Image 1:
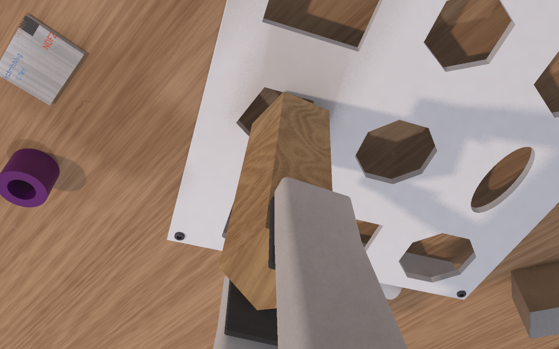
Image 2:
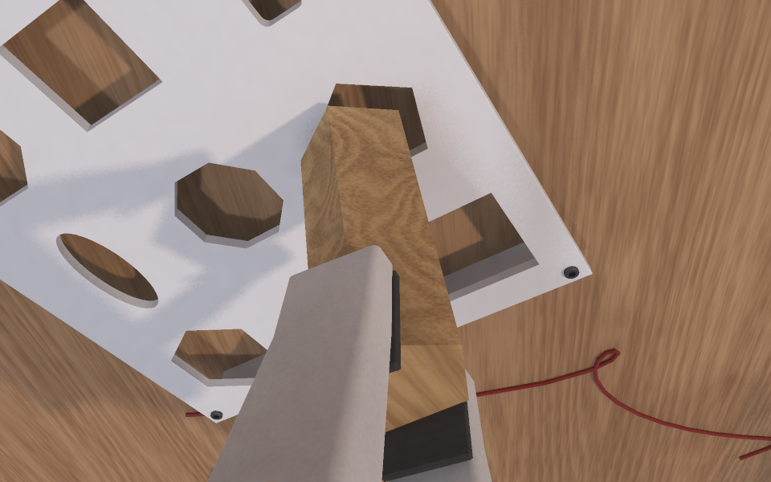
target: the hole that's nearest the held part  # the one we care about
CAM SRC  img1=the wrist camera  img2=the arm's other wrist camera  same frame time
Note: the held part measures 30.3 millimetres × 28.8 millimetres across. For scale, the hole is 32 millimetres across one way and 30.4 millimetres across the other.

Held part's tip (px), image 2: (357,148)
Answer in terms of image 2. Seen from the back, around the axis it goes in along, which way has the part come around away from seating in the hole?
Clockwise
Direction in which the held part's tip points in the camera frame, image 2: [-0.14, -0.69, 0.71]
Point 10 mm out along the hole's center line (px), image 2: (371,151)
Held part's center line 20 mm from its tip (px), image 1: (290,155)
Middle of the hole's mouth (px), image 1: (278,122)
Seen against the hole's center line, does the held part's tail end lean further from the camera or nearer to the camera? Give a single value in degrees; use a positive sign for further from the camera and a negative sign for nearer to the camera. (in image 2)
0
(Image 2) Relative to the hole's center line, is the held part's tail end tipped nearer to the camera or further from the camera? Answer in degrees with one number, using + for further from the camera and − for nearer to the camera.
0
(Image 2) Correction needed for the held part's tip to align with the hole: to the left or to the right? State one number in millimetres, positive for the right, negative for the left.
3.7
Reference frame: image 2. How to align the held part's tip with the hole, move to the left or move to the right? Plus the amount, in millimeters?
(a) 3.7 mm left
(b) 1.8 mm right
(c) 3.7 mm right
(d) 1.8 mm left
c
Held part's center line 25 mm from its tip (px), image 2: (367,207)
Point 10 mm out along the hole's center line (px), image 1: (278,137)
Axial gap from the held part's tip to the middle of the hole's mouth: 3.1 mm
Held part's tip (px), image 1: (292,128)
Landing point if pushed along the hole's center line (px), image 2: (357,142)
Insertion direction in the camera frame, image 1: [-0.01, -0.65, 0.76]
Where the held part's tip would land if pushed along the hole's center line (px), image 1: (292,123)
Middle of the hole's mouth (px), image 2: (371,130)
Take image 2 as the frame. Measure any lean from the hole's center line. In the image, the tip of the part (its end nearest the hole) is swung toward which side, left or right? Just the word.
left
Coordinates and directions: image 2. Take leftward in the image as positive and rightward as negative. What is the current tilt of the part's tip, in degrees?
7°
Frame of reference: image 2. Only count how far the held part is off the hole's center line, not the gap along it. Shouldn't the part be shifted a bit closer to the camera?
Yes
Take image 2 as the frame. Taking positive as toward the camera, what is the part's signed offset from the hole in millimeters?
-4.1 mm
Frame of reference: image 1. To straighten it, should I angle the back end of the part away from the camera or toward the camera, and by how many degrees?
Away from the camera, 6 degrees
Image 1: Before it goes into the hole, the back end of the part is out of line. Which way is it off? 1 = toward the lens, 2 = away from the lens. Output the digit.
1
